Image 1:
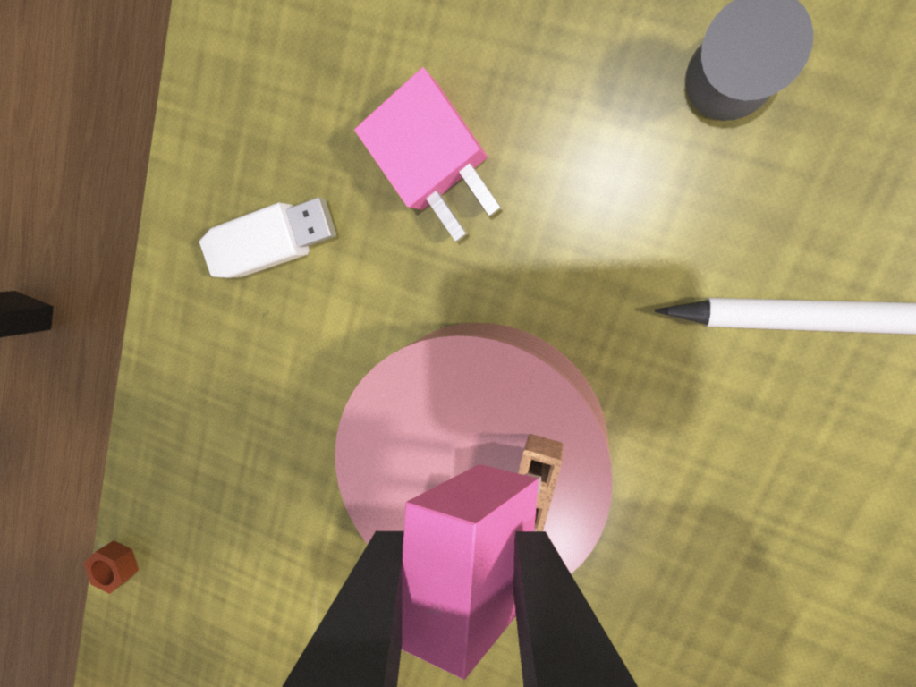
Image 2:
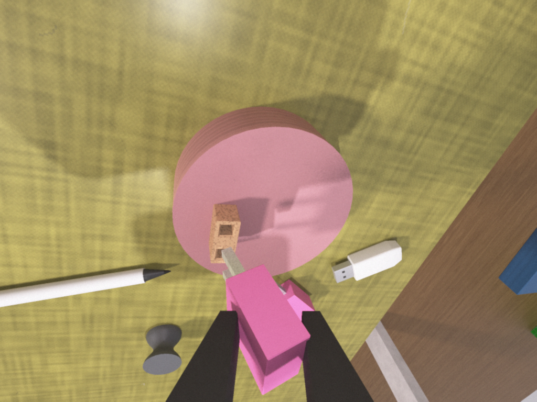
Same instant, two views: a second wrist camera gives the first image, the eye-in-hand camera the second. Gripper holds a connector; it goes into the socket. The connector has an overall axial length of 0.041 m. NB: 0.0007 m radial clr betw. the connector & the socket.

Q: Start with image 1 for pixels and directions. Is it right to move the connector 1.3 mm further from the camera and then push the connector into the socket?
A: Not yet. Swing the connector's tail end 17° to the right and 5° further from the camera, pivoting on its tip. Twist it 10° clockwise, as seen from its tail end. Then make that move, and push it straight in.
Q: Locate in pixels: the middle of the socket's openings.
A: [532, 494]
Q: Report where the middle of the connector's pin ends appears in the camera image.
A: [531, 508]
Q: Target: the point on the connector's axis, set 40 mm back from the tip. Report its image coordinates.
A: [437, 586]
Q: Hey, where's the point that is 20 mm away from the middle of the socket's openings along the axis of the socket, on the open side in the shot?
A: [523, 538]
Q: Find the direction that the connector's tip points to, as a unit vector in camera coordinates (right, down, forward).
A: [0.50, -0.04, 0.87]
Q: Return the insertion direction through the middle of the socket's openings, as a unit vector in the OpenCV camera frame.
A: [0.24, -0.18, 0.95]
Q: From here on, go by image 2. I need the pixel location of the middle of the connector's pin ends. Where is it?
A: [226, 262]
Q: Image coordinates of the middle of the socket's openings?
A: [225, 243]
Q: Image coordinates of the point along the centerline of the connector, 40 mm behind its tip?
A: [283, 363]
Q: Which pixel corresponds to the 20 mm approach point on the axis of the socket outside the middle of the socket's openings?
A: [231, 282]
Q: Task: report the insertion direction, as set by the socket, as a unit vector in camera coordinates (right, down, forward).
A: [-0.22, -0.55, 0.81]
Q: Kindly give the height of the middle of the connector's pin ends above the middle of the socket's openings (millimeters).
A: 9.1 mm
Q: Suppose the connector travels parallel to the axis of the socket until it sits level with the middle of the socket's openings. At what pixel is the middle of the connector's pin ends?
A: [224, 245]
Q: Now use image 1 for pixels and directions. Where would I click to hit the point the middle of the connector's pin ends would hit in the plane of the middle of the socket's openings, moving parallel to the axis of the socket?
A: [534, 489]
